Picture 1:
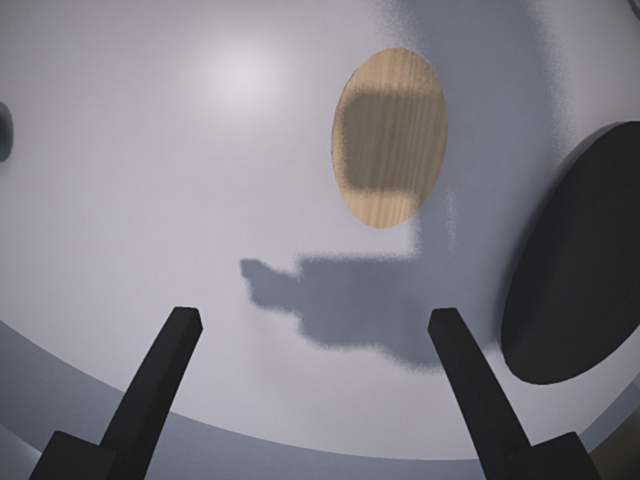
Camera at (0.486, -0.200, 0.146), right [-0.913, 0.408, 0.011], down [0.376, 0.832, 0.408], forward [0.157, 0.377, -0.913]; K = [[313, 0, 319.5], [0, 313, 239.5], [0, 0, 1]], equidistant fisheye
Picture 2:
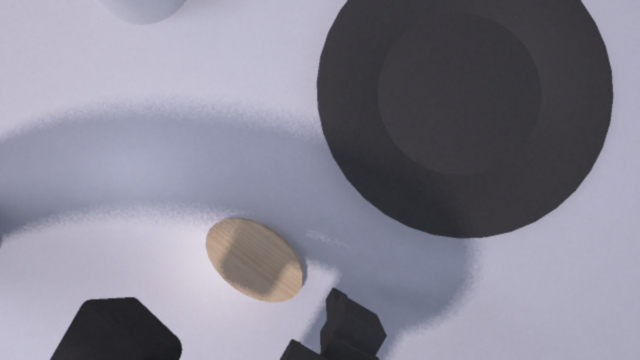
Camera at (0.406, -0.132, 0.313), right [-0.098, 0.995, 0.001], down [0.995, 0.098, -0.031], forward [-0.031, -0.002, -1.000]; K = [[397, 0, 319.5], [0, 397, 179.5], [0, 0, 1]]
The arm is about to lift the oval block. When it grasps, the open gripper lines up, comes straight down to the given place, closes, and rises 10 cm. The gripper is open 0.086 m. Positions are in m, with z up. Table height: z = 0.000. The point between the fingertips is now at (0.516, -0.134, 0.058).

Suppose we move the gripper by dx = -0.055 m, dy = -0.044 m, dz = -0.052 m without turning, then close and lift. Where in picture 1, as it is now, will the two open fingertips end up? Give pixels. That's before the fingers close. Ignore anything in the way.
(291, 129) and (472, 139)

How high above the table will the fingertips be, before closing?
0.005 m

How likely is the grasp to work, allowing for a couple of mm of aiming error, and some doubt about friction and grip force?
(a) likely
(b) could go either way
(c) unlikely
a

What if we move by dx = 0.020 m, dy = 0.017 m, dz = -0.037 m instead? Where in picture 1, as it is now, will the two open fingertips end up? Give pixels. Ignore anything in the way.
(210, 310) and (377, 313)

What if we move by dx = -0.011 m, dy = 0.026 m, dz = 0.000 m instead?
(260, 358) and (464, 351)

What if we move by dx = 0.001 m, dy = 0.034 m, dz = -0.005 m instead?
(248, 369) and (439, 365)
